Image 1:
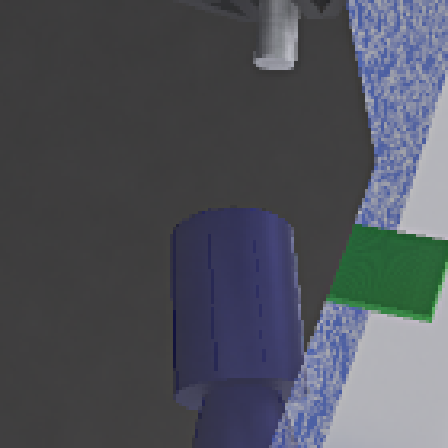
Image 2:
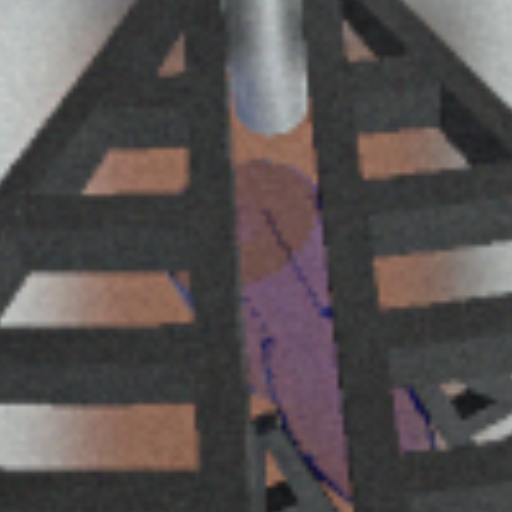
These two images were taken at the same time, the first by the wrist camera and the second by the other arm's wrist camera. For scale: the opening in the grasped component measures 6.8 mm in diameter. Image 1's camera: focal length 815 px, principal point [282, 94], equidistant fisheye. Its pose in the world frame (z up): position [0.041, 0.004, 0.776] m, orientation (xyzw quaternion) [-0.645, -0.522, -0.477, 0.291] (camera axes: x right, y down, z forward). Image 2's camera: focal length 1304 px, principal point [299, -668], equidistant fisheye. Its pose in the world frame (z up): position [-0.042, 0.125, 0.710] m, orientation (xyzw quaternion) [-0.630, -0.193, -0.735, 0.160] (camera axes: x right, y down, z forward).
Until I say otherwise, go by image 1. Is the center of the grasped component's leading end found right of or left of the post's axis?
left

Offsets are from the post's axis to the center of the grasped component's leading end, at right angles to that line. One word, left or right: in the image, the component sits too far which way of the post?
left

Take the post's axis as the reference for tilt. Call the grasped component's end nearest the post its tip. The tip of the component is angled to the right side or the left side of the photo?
It is angled to the left side.

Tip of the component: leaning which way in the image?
Left

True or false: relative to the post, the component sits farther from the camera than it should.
True

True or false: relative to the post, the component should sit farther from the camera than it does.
False

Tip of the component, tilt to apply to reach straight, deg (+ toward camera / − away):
19°

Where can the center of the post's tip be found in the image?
[274, 63]

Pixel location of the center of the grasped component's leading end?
[232, 235]

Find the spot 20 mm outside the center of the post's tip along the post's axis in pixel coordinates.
[263, 190]

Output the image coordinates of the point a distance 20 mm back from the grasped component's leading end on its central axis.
[239, 362]

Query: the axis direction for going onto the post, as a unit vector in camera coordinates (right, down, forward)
[0.08, -0.95, 0.31]

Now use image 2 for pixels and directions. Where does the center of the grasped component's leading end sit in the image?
[234, 220]

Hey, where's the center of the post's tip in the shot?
[270, 104]

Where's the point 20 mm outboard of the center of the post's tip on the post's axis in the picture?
[280, 199]

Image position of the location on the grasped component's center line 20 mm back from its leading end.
[293, 319]

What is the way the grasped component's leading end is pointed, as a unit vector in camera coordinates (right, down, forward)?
[-0.30, -0.93, -0.20]

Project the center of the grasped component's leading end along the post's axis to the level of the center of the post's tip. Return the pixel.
[214, 98]

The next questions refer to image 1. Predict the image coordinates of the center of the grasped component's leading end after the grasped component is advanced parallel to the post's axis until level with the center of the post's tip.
[247, 67]
